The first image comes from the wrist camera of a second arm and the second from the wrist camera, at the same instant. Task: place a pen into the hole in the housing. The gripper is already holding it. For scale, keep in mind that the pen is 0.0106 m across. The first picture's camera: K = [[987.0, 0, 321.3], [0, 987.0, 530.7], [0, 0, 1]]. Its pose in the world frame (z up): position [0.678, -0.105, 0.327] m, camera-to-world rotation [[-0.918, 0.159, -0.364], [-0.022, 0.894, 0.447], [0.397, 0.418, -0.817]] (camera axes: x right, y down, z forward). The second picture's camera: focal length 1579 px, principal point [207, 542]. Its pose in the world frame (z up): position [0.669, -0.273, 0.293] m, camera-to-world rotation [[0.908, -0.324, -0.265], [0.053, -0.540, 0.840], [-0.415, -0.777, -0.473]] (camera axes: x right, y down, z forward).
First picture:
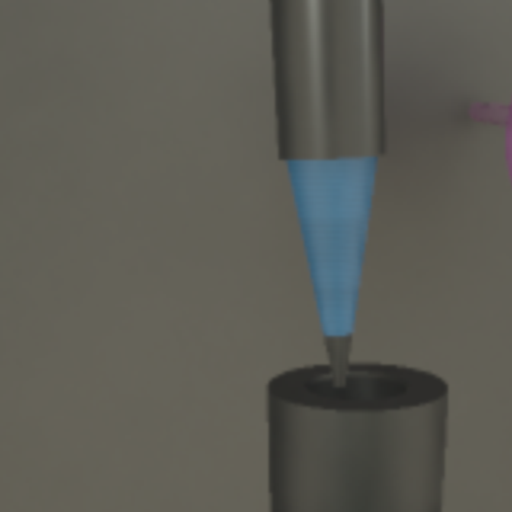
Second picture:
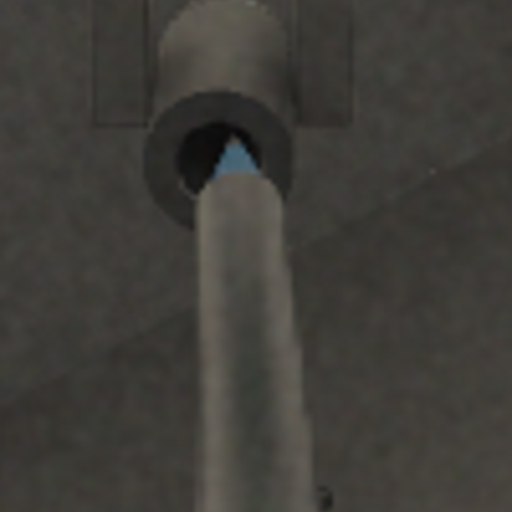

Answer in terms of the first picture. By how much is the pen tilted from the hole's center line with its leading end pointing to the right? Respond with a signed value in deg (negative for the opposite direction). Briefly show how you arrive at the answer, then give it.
Leading end at [339, 386]
30 mm back along its center line: [329, 80]
If it were straight, that would be at [342, 80]
The difference has a component of 12.9 px to the left
At about 10.44 px/mm, that's 12.9 / 10.44 = 1.2 mm
Its rear end leans asin(1.2 / 30) = 2° that way, so its leading end points to the right
=> 2

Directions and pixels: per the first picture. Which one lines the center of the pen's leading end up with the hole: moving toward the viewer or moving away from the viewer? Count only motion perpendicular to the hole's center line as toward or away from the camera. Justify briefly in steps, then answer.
The first picture: leading end at [339, 386], hole at [357, 385]
The second picture: leading end at [234, 140], hole at [219, 164]
Let g be the gap along the axis, d the offset away from the first picture's camera, and s the offset to the right in the first picture
s ≈ -2.0 mm
In the first picture it looks -0.1 mm out along the axis: 0.96 g + 0.26 d = -0.1
In the second picture it looks -3.2 mm out along the axis: 0.38 g + 0.93 d + 0.05 s = -3.2
Solving: g = 0.9 mm, d = -3.7 mm
=> away

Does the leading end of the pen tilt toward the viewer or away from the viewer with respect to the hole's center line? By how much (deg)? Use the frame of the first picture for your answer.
0 deg
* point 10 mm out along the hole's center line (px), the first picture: [359, 294]
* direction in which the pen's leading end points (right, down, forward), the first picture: [0.04, 0.91, 0.40]
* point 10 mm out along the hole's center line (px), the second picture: [217, 195]
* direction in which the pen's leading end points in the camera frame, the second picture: [-0.01, -0.58, 0.81]
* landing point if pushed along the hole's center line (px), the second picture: [234, 137]
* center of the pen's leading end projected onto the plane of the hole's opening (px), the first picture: [339, 394]

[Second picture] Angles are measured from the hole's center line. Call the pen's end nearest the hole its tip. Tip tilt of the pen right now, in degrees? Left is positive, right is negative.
+2°
